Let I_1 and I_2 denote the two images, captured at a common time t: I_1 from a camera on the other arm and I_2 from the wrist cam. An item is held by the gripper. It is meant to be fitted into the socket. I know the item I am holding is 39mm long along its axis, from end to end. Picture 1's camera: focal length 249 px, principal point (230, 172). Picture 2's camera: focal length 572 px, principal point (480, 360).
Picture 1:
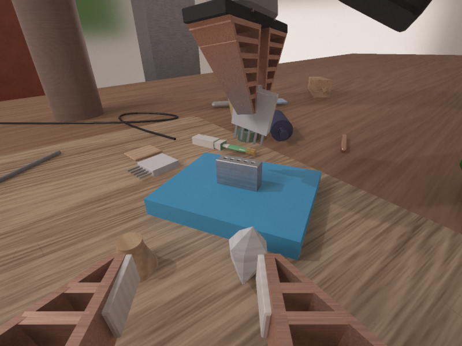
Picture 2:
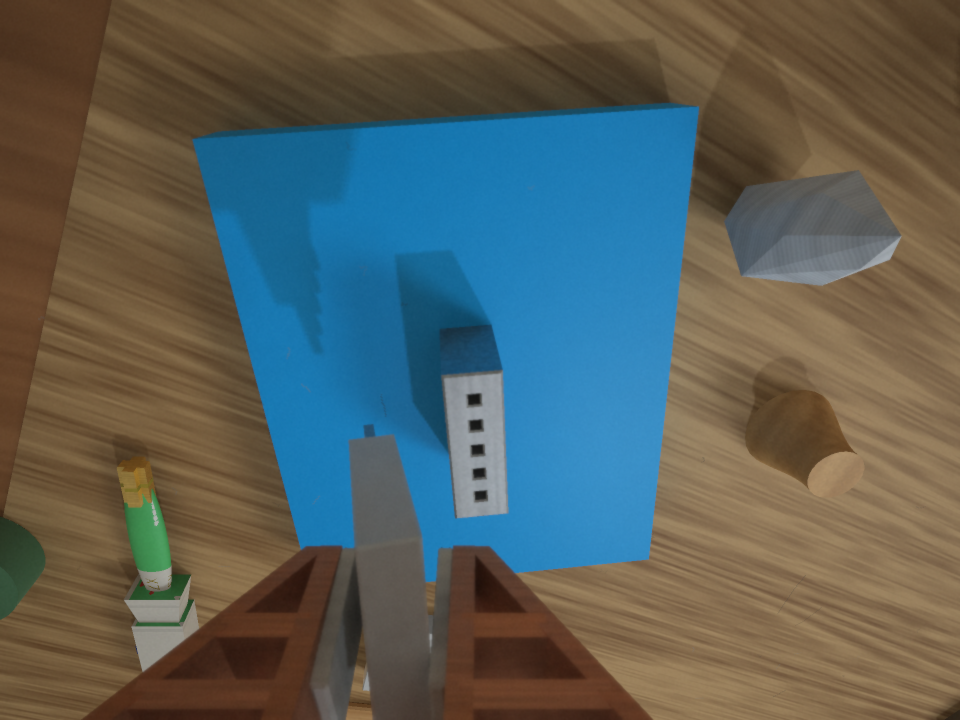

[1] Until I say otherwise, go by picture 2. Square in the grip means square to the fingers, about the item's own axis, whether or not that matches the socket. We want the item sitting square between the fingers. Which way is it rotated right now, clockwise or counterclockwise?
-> Right now it's rotated counterclockwise, by 2.5°.
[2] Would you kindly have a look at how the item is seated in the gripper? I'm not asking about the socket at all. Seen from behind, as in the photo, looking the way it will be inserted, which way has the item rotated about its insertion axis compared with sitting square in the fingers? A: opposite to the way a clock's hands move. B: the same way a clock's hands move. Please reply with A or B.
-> A
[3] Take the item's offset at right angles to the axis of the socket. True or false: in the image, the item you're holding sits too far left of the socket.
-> True
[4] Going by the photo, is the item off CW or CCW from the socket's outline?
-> It's off 2.8° CW.
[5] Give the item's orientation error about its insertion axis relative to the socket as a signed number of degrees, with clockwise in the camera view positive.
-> 2.8°
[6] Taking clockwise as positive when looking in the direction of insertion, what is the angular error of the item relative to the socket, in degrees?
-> 2.8°
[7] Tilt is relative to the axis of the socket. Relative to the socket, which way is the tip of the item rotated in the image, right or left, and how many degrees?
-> Left, 8.7 degrees
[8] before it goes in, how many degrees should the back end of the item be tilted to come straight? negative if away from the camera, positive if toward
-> -14.0°
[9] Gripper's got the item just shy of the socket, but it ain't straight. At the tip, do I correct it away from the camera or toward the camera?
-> Toward
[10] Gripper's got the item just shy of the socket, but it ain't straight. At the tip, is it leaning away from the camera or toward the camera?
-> Away
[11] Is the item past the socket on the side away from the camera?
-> Yes
